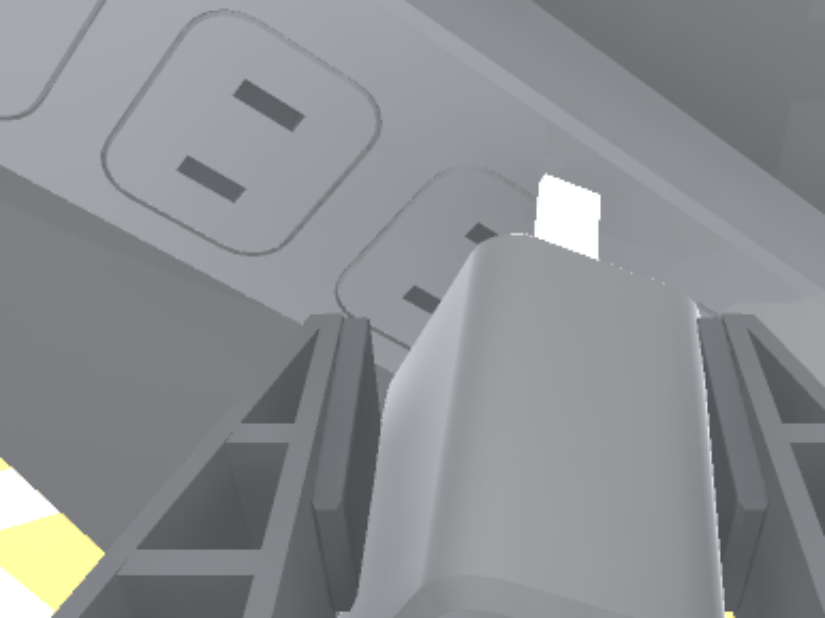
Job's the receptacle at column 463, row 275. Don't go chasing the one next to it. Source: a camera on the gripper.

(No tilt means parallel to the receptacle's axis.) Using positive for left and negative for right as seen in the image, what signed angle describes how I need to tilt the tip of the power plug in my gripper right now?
5°

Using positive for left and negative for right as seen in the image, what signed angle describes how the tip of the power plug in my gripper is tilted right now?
-5°

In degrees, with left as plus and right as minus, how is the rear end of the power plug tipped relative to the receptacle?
+5°

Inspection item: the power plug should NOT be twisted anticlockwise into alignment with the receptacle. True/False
True

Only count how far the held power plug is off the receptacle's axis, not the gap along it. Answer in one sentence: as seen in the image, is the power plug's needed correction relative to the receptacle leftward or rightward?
Its needed correction is leftward.

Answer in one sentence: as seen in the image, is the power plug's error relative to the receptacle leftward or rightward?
Its error is rightward.

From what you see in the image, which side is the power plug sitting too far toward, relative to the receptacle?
The right

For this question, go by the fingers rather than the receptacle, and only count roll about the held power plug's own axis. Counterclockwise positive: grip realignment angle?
+23°

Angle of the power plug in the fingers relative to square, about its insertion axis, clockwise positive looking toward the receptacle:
+23°

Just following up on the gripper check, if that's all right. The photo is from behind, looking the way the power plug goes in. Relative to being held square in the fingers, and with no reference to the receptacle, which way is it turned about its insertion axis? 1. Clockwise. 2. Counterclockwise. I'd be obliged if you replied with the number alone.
1

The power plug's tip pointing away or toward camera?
toward

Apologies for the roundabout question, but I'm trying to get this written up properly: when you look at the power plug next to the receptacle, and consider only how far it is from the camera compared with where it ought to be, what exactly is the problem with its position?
It's too close to the camera

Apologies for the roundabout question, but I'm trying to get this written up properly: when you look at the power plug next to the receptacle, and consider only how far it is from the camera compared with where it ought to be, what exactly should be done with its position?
Move it farther from the camera

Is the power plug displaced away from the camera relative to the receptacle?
No
